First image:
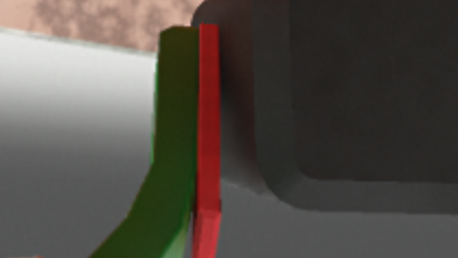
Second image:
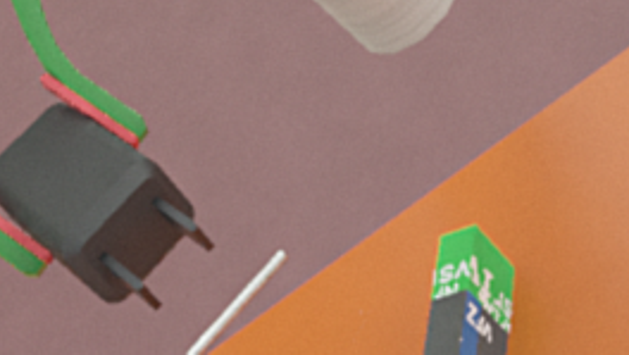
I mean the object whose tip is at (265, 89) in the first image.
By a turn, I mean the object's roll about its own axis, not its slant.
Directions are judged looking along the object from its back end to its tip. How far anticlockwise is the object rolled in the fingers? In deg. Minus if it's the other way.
5
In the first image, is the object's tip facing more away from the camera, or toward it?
away
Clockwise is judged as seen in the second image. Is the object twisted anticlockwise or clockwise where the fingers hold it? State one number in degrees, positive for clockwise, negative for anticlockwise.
5
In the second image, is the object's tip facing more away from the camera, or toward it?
toward
